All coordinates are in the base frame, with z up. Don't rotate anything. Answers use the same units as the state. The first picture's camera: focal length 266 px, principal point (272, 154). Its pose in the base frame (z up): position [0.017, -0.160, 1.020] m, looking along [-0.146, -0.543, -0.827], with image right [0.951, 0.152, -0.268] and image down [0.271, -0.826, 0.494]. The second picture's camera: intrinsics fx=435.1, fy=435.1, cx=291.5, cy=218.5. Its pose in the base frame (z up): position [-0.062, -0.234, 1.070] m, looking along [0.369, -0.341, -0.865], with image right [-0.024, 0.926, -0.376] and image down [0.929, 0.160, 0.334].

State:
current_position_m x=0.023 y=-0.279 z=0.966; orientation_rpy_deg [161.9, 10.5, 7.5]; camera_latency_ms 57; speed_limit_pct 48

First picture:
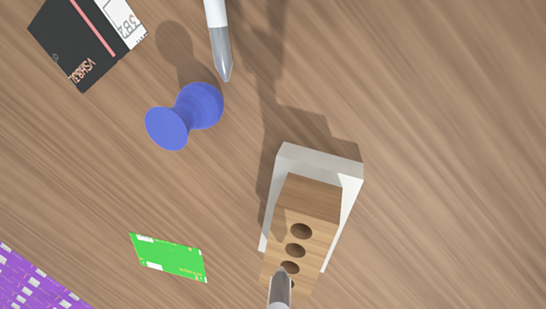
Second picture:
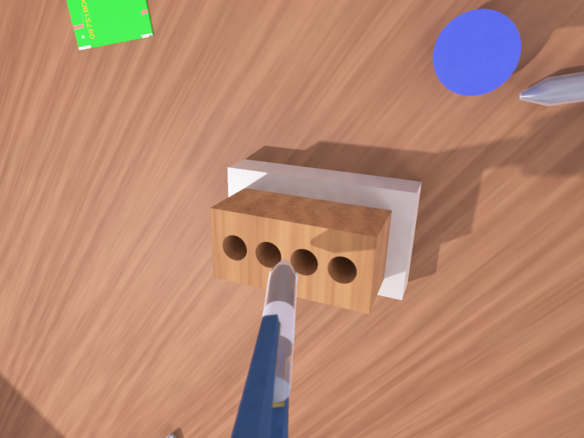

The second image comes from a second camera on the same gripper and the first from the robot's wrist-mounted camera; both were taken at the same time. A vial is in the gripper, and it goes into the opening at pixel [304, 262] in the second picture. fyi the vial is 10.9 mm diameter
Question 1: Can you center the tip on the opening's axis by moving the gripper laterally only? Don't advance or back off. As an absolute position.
x=0.028 y=-0.275 z=0.966
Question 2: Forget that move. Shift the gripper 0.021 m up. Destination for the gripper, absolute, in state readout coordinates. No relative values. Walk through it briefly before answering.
Now at x=0.023 y=-0.279 z=0.966
Move by x=0.000 y=0.000 z=0.021
x: 0.023 + 0.000 = 0.023
y: -0.279 + 0.000 = -0.279
z: 0.966 + 0.021 = 0.987
So: x=0.023 y=-0.279 z=0.987
